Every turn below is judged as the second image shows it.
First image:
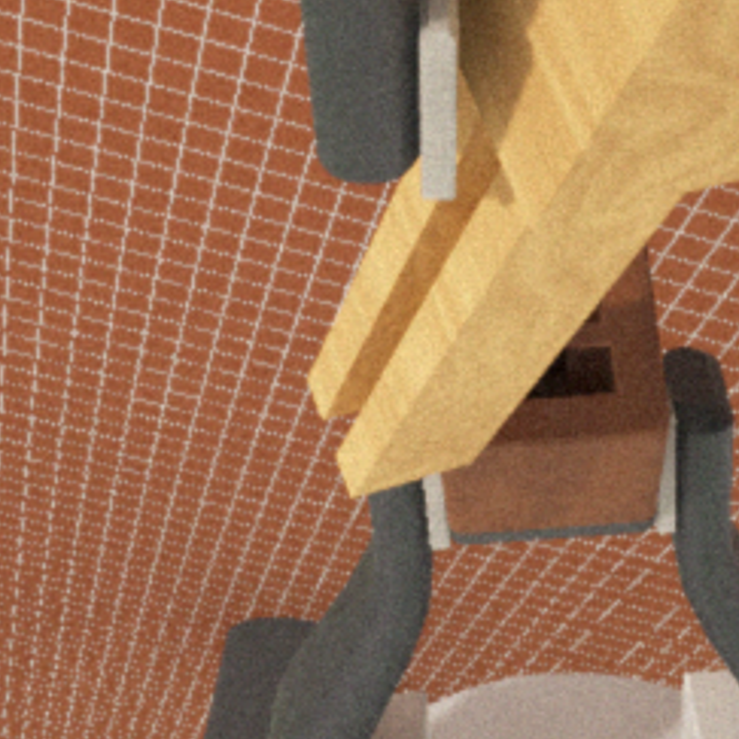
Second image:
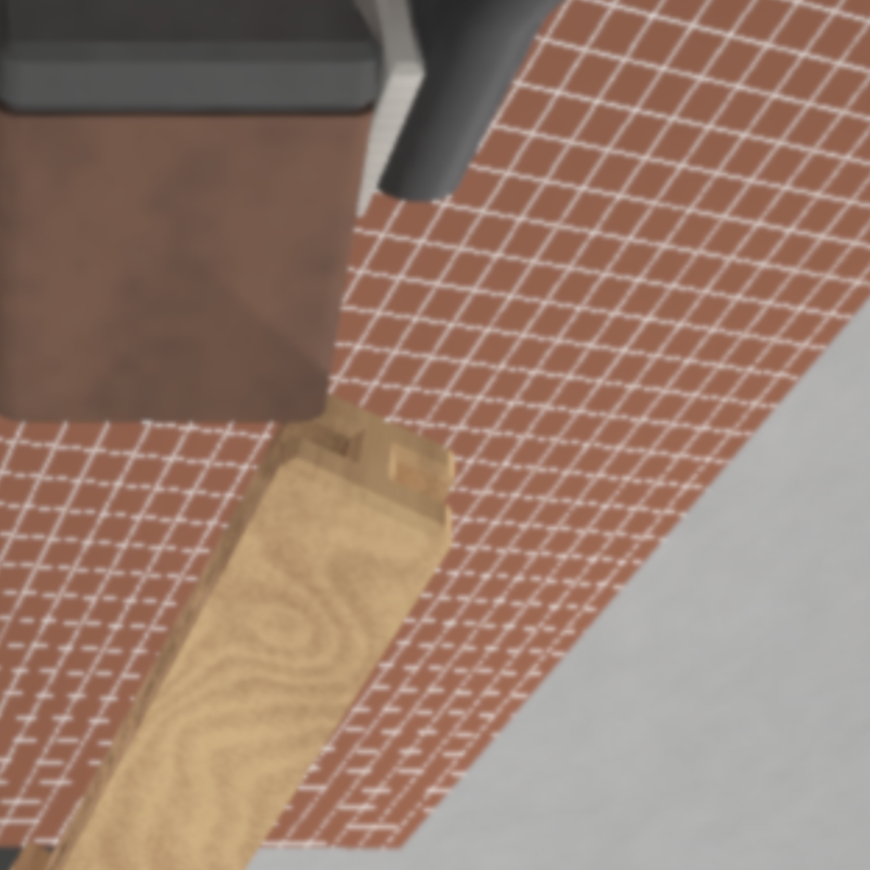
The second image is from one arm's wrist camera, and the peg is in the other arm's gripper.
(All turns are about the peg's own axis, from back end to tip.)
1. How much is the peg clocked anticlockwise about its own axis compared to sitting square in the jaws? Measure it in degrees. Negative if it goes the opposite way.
-22
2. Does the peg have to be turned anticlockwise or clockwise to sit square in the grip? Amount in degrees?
22 degrees anticlockwise
